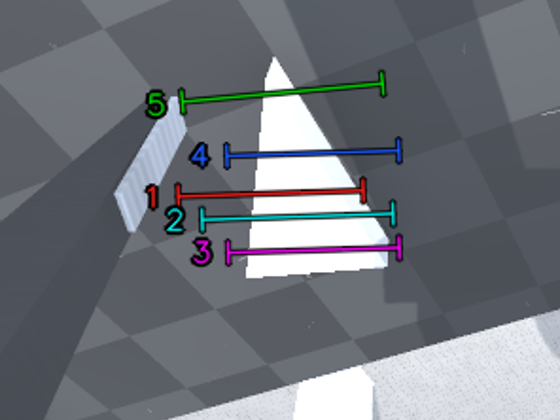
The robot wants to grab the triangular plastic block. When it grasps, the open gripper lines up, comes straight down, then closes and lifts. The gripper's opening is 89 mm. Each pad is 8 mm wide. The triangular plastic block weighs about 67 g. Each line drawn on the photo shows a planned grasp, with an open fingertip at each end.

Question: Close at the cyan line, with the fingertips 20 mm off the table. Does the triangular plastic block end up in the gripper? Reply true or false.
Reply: false
